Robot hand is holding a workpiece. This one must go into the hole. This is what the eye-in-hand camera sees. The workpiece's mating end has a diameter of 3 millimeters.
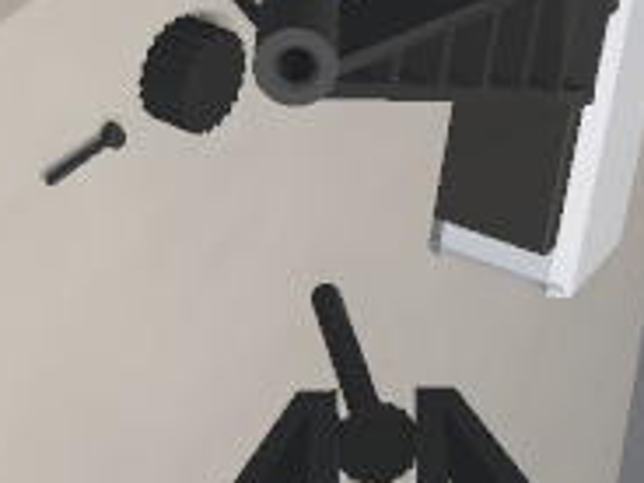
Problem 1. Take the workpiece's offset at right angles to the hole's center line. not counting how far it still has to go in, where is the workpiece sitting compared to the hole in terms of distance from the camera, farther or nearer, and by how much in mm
farther, 11.5 mm
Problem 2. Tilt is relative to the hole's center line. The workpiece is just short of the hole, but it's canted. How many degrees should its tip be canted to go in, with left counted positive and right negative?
-11°
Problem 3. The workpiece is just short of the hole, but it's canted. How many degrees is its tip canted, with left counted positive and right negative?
+11°
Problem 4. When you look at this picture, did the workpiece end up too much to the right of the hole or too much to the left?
right
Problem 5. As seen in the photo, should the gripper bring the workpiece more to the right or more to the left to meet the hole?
It should bring it more to the left.
